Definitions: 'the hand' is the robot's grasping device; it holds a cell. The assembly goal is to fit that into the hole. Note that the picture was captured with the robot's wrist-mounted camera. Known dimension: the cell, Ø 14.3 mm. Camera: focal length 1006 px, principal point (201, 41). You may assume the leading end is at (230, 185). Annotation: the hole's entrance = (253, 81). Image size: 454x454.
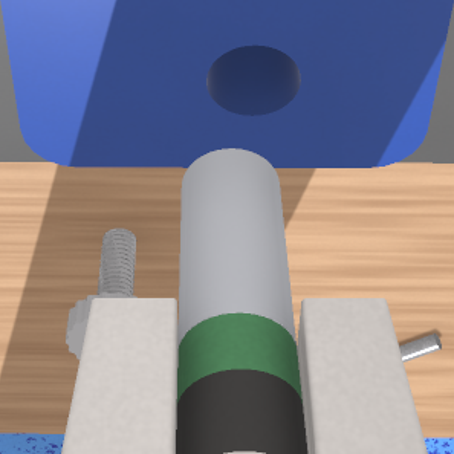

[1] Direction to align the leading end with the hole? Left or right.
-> Right
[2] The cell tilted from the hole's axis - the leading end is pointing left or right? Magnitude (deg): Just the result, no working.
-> Left, 1 degree
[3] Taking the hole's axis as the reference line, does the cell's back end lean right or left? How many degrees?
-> Right, 1 degree
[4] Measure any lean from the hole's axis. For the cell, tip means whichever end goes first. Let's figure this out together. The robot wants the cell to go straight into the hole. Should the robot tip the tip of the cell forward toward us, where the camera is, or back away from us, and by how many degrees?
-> Forward toward us, 8 degrees.
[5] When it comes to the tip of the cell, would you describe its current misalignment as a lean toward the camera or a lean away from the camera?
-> Away
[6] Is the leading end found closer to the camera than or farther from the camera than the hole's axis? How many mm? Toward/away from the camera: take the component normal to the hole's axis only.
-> Closer, 2.1 mm
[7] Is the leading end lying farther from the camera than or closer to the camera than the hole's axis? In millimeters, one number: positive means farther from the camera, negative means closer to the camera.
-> -2.1
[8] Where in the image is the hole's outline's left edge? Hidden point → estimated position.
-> (206, 83)
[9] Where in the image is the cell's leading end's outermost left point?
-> (181, 187)
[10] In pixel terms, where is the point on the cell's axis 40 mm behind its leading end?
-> (239, 417)
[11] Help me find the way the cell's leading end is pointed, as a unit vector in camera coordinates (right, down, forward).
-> [0.00, -0.53, 0.85]
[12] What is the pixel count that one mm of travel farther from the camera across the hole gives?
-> 4.5
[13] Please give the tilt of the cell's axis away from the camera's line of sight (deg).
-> 40 degrees
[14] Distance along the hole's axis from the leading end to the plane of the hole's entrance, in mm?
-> 24.9 mm
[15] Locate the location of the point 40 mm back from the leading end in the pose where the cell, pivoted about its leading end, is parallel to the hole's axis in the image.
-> (238, 444)
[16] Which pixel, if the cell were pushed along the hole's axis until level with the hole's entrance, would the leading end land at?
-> (227, 73)
